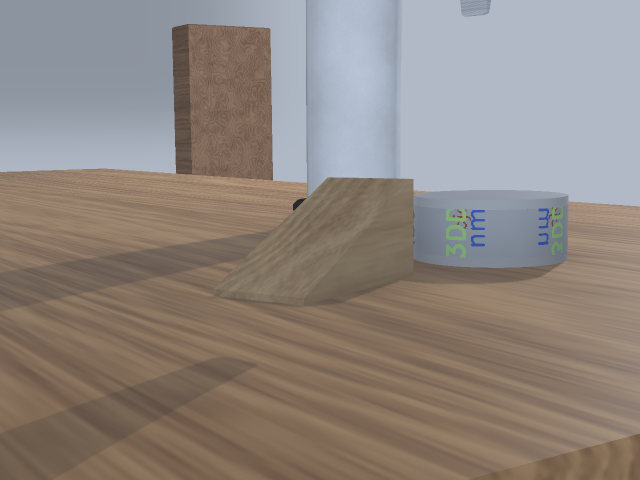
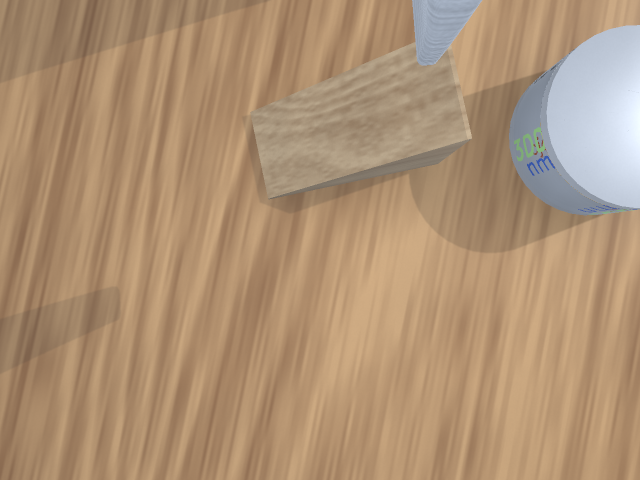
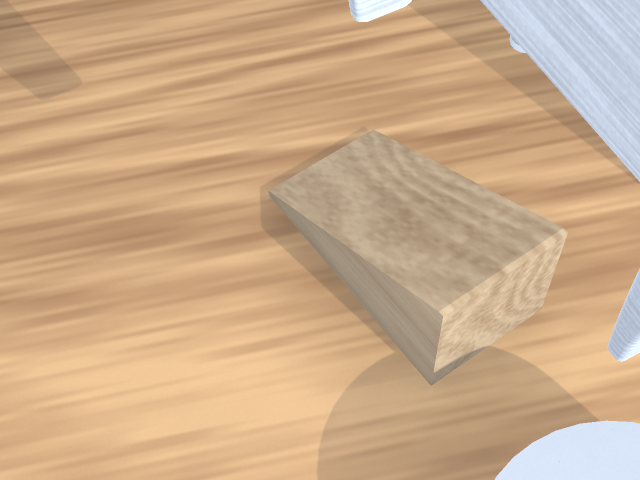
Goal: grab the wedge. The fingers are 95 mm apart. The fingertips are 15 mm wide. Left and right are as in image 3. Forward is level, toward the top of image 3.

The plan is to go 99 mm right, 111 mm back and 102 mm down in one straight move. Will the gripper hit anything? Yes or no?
Yes
